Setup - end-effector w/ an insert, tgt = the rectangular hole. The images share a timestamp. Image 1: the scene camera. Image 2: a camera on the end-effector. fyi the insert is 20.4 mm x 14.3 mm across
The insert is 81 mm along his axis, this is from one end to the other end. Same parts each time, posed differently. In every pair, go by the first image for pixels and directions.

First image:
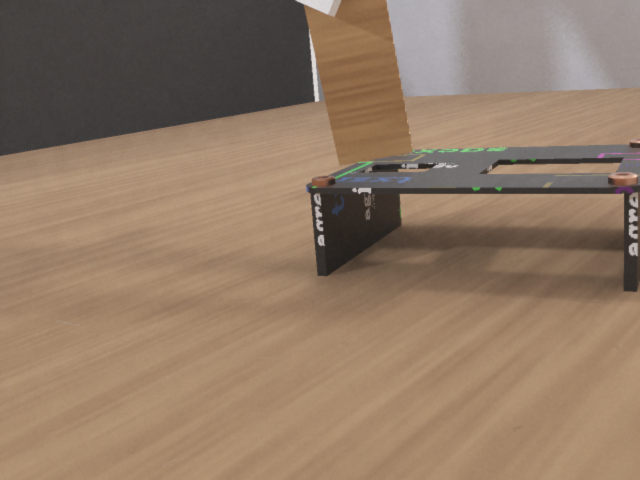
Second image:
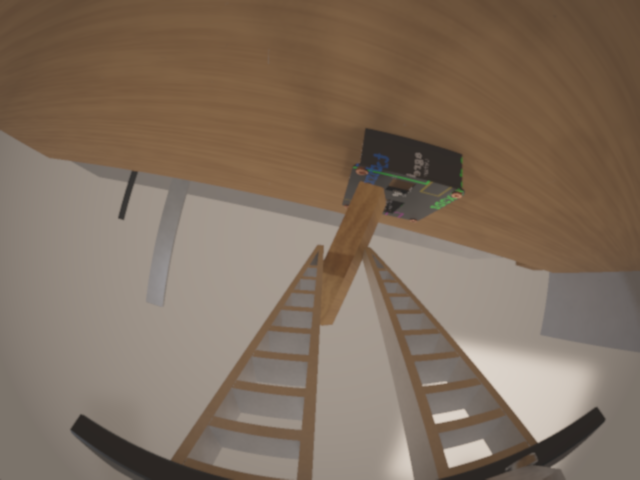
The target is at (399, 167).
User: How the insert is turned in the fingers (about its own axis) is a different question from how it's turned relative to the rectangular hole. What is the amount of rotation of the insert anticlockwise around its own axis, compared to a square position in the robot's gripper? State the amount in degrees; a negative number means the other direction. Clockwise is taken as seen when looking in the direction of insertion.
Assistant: 20
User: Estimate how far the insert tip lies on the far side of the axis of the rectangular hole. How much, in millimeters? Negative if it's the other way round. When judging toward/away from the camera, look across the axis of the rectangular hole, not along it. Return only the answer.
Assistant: -15
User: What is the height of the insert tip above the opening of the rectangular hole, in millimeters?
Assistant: 8

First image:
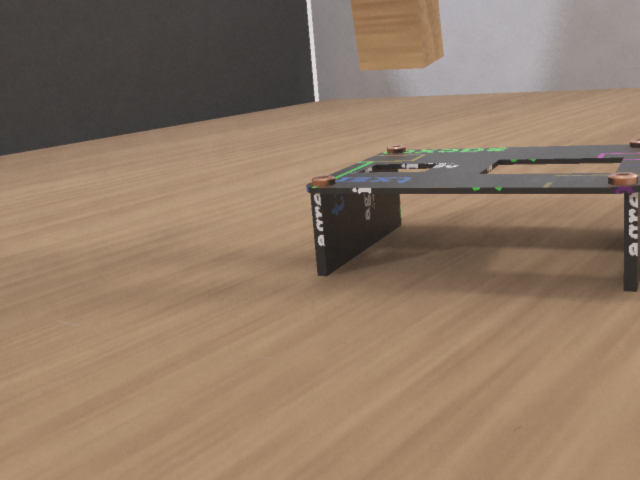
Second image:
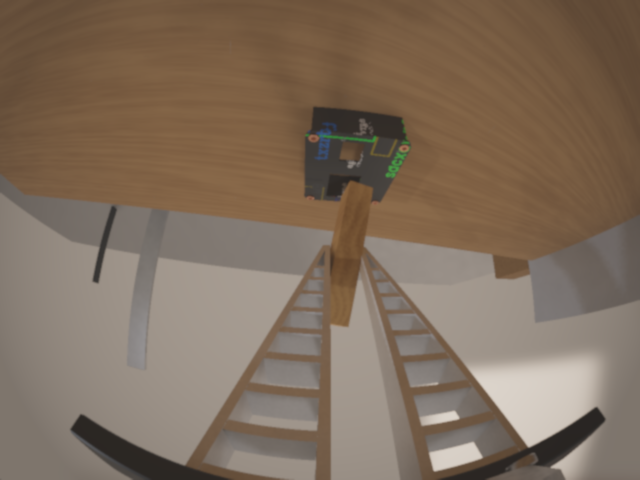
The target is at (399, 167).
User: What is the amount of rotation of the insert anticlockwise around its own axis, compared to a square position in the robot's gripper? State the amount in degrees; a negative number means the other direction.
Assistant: -11
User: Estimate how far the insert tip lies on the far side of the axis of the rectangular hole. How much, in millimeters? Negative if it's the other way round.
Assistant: 2
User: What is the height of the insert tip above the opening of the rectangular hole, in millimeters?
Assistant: 31

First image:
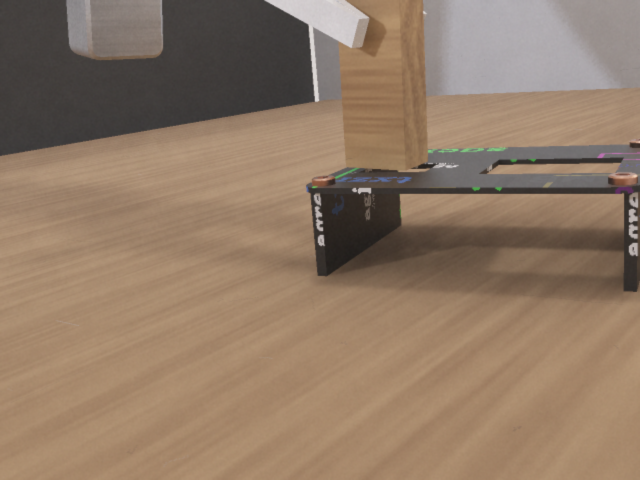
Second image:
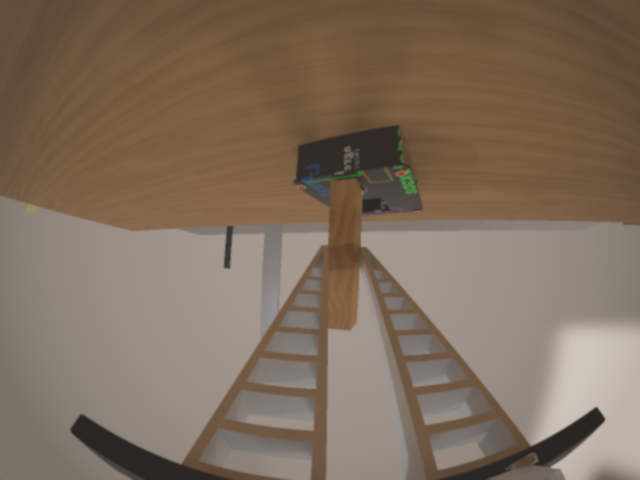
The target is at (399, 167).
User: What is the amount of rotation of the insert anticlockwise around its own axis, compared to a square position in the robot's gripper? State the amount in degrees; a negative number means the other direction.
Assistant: 18
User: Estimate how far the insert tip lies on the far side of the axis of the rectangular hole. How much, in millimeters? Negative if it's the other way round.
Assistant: 1
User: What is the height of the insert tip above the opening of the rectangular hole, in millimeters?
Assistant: 1

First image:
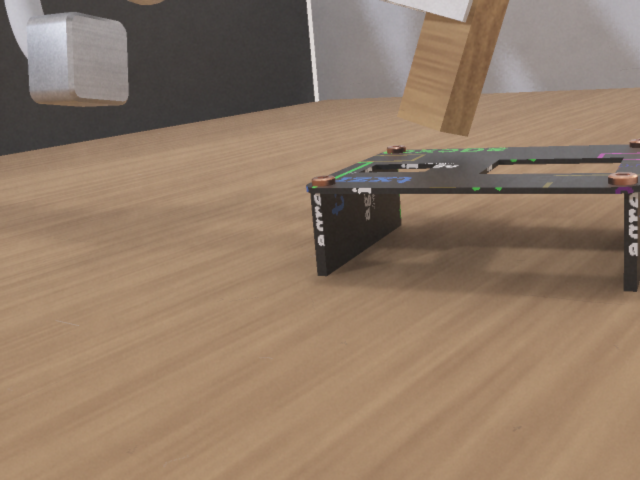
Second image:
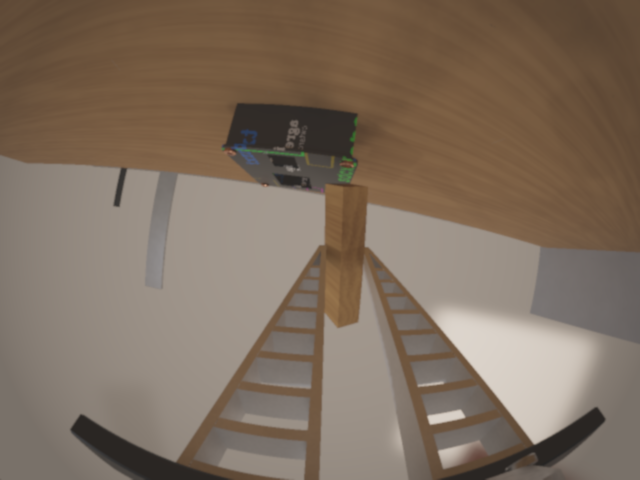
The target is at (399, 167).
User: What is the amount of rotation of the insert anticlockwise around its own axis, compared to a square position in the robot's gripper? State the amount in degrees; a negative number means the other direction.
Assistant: -25
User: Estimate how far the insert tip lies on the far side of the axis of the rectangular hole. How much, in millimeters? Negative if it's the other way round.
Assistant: 33
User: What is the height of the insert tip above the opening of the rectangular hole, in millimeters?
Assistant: 8
